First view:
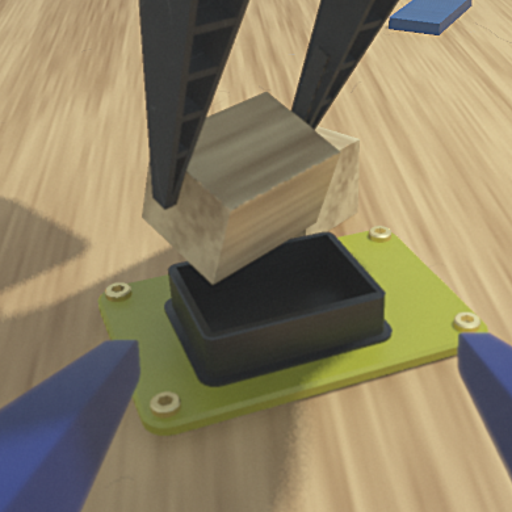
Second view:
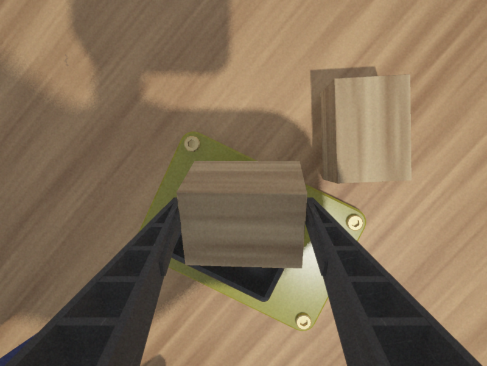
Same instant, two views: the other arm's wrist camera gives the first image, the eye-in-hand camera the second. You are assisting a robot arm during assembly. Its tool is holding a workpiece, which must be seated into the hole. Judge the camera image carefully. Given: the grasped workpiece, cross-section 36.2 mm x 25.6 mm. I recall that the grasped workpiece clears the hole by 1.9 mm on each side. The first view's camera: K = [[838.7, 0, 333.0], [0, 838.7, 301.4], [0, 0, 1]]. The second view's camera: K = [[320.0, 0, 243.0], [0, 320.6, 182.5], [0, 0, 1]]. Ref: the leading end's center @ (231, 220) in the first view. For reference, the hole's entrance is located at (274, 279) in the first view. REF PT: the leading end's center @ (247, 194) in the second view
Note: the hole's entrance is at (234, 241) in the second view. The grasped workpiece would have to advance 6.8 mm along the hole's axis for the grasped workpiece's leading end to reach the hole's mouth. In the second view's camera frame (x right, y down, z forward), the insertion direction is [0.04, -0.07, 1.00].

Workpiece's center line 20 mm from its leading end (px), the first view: (246, 161)
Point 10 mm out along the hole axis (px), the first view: (272, 243)
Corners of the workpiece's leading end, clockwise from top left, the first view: (141, 218), (248, 164), (316, 223), (212, 285)
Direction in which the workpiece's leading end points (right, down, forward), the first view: [-0.26, 0.62, 0.74]
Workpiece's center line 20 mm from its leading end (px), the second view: (243, 223)
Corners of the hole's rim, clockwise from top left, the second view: (203, 185), (297, 230), (264, 297), (172, 252)
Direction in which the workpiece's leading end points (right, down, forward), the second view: [0.07, -0.42, 0.90]
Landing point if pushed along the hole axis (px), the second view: (247, 192)
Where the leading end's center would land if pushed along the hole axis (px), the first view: (233, 244)

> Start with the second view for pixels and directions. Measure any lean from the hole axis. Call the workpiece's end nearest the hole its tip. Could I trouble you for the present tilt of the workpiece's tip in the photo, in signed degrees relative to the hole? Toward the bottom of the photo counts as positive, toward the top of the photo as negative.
-21°

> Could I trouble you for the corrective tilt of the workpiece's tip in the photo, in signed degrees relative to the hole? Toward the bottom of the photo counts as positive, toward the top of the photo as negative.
+21°

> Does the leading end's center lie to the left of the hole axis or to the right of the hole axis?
Right

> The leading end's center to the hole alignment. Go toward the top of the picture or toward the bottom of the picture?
Down

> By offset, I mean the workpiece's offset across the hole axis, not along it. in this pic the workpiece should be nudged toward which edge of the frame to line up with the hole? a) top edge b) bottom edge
b

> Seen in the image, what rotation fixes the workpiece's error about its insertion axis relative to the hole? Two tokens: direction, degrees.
clockwise 26

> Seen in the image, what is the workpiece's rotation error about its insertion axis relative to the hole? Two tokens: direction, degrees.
anticlockwise 26

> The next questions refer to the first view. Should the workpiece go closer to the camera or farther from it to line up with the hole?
Closer

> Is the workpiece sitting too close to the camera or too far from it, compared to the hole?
Too far

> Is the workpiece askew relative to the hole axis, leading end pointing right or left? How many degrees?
Left, 13°

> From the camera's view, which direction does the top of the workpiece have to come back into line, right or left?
Left
